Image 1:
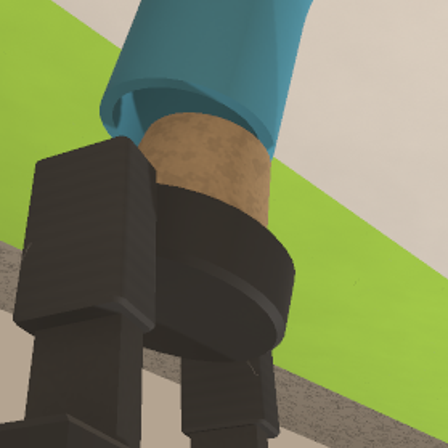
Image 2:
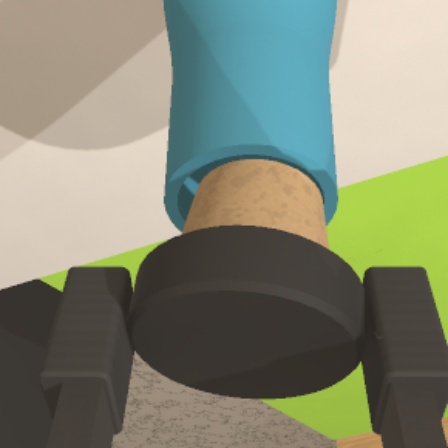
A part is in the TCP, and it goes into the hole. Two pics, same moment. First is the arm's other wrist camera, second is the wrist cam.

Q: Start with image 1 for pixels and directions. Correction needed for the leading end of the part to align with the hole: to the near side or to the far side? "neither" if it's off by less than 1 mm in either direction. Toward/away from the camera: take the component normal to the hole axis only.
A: far side

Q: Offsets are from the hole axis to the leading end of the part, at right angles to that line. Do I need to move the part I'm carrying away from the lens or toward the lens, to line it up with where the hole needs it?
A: I need to move it away from the lens.

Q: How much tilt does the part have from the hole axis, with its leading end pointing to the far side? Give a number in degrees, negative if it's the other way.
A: 5.6
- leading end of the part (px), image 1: (206, 155)
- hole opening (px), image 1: (185, 134)
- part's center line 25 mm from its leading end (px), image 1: (167, 286)
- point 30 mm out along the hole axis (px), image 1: (134, 295)
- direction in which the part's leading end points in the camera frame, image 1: [0.27, -0.77, 0.58]
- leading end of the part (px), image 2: (259, 205)
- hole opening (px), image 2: (250, 205)
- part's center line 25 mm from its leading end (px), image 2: (246, 329)
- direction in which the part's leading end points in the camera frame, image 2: [0.09, -0.87, 0.48]
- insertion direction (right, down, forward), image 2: [0.00, -0.90, 0.44]
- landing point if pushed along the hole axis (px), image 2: (258, 189)
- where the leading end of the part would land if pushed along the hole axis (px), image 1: (211, 138)

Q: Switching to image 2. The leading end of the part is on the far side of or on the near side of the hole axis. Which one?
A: near side

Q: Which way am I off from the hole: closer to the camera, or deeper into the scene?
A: Closer to the camera.
